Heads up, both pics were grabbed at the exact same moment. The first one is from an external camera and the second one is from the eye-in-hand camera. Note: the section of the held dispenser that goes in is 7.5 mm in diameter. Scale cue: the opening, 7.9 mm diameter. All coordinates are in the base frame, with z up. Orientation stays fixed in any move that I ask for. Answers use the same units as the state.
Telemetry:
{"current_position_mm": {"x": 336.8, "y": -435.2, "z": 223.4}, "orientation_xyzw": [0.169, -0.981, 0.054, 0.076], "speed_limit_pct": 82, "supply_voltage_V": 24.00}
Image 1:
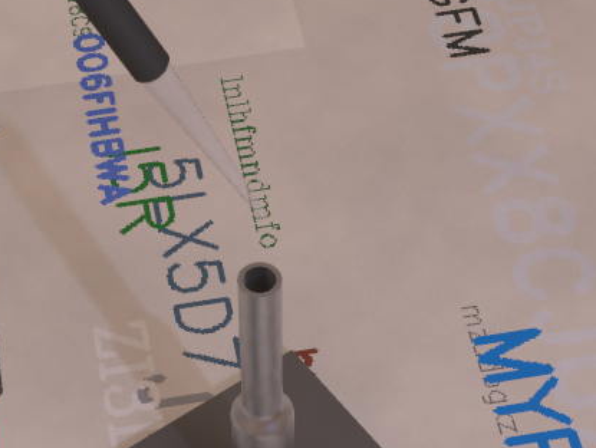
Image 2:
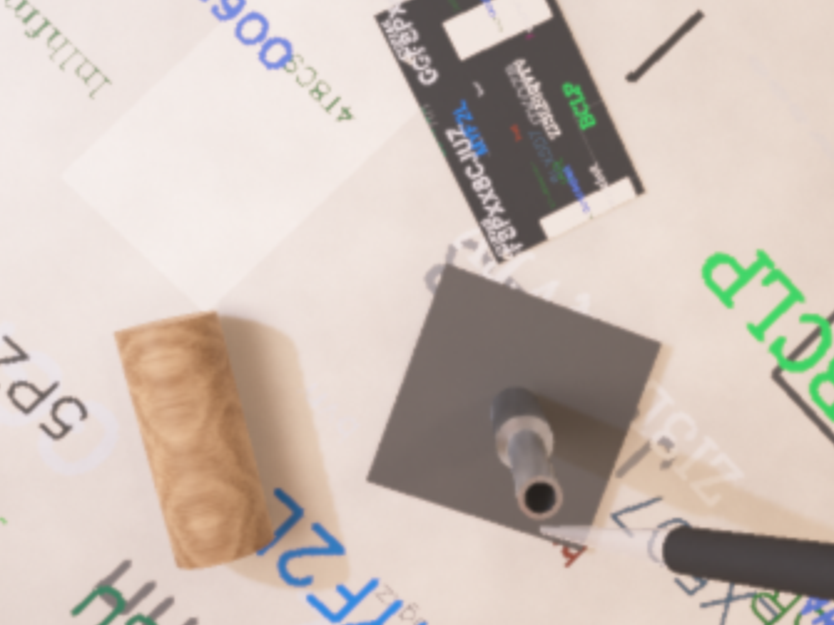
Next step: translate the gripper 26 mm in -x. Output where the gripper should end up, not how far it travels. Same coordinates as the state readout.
{"x": 310.8, "y": -435.2, "z": 223.4}
